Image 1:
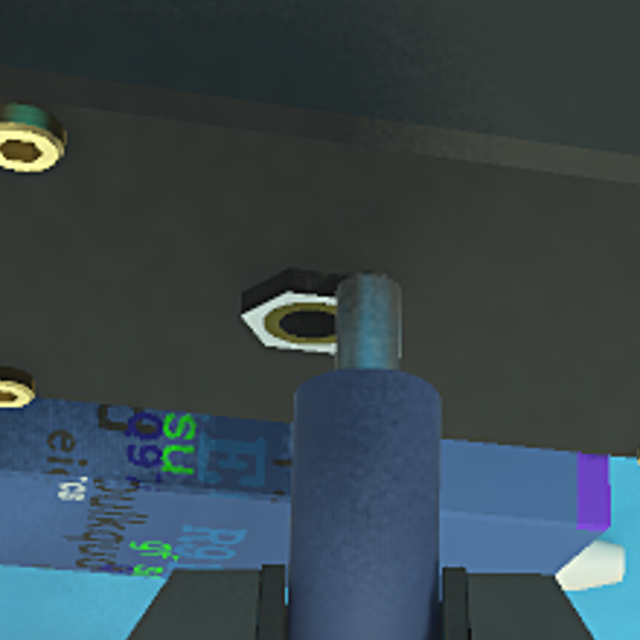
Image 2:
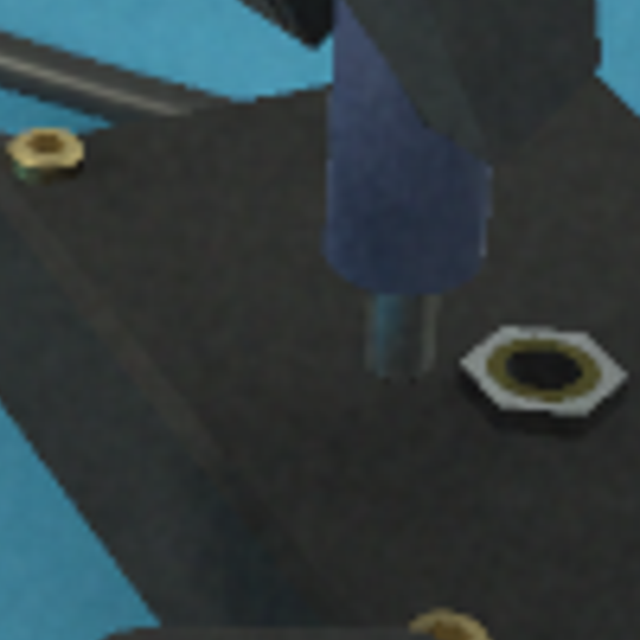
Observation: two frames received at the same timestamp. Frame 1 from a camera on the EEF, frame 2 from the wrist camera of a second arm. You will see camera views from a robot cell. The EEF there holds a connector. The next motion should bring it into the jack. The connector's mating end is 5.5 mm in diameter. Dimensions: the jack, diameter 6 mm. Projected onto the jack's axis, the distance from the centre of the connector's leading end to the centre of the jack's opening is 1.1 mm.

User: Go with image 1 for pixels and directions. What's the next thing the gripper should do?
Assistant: Tilt the connector's rear end 2° farther from the camera, pivoting on its tip. Shift the connector 5 mm left and 11 mm farther from the camera. Then slide it straight in.
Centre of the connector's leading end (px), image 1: x=369, y=282
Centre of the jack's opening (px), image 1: x=311, y=324
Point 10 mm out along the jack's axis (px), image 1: x=309, y=426
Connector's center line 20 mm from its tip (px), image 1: x=365, y=501
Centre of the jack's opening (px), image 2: x=543, y=369
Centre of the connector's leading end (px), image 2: x=397, y=368
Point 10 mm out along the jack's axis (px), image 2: x=556, y=262
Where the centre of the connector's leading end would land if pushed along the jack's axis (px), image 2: x=395, y=380
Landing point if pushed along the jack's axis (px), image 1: x=369, y=270
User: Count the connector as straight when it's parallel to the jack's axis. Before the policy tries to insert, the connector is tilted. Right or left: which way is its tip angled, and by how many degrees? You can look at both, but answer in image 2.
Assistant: Right, 2 degrees
